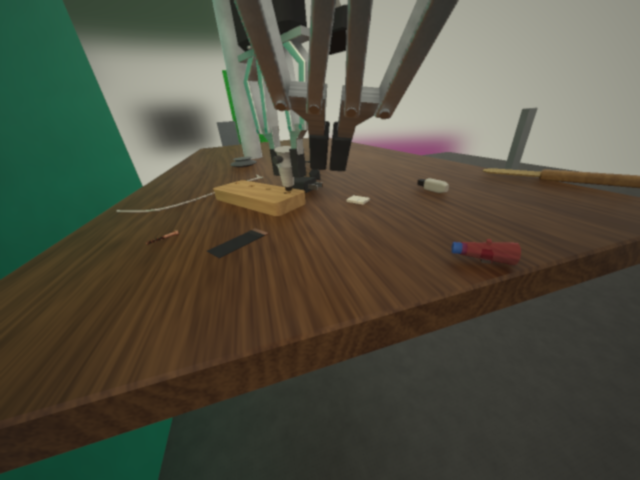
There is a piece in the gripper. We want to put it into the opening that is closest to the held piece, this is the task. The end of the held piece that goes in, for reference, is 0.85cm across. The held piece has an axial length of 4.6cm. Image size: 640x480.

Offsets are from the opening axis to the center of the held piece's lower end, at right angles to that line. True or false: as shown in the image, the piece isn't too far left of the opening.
True
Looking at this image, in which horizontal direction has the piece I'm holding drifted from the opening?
To the right.
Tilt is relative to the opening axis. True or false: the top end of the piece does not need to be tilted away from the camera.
False
